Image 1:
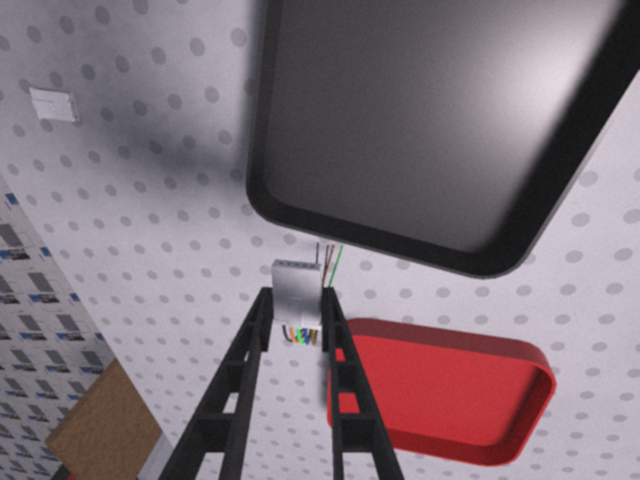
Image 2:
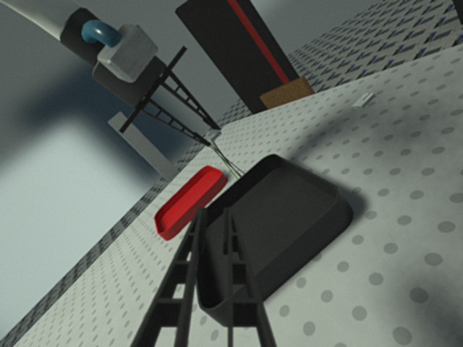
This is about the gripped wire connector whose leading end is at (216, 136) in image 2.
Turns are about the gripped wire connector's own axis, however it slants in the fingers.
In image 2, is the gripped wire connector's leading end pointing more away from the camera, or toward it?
Toward
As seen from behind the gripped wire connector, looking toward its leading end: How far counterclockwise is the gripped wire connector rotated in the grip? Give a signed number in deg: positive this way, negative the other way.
11.0
